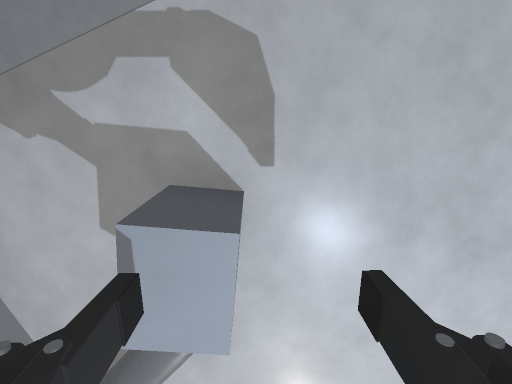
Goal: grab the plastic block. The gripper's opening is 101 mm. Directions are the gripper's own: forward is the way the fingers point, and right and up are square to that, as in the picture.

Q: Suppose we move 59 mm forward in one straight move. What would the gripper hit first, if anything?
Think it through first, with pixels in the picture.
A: Path of the gripper's tip: [251, 291] to [251, 238]
Height above the table: 106 mm to 46 mm
After 16 mm, a finger hits the plastic block at [156, 291].
Answer: The plastic block

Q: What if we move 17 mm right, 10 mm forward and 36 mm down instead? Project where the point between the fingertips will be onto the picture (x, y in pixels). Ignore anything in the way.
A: [283, 337]

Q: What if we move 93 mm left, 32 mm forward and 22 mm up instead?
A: [82, 224]

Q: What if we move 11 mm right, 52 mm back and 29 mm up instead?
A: [296, 318]

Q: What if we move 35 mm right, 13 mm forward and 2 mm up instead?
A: [319, 272]

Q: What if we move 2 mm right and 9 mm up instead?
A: [256, 273]

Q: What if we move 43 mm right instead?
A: [343, 290]

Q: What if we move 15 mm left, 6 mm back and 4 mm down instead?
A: [218, 308]

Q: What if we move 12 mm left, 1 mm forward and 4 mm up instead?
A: [225, 283]
